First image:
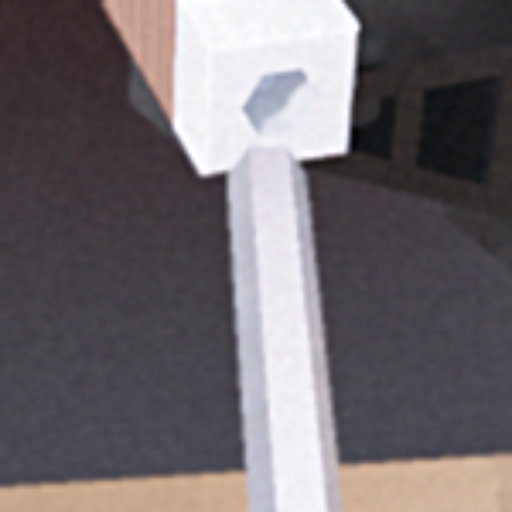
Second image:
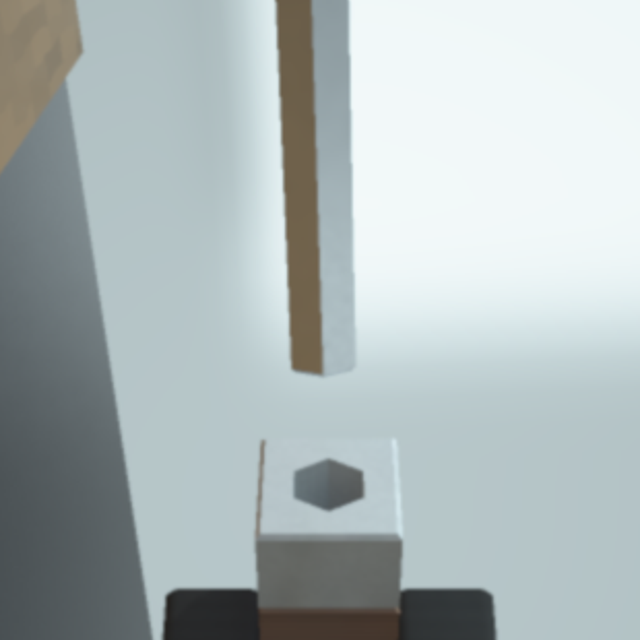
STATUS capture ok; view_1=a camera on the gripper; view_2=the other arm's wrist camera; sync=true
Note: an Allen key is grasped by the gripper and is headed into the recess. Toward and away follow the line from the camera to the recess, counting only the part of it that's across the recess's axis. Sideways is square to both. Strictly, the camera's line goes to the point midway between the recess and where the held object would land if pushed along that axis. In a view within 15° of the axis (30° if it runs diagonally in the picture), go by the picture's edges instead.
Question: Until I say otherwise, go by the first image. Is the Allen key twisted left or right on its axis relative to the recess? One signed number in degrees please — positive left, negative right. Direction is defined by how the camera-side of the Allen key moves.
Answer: 0

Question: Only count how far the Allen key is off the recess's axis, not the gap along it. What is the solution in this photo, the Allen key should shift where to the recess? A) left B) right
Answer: B

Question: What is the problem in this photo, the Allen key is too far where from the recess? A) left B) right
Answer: A

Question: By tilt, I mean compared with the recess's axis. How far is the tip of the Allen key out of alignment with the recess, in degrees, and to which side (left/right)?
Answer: 14 degrees, right

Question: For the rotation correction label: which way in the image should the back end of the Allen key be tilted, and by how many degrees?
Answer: Right, 14°
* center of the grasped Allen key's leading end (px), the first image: (266, 171)
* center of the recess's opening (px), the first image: (280, 103)
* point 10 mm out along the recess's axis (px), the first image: (321, 166)
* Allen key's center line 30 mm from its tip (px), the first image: (287, 417)
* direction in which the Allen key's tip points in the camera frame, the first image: [0.02, -0.69, 0.72]
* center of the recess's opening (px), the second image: (328, 484)
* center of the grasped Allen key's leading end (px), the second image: (323, 365)
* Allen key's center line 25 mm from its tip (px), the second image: (313, 40)
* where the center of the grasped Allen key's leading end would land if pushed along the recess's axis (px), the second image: (324, 451)
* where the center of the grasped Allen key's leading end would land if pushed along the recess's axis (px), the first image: (230, 114)
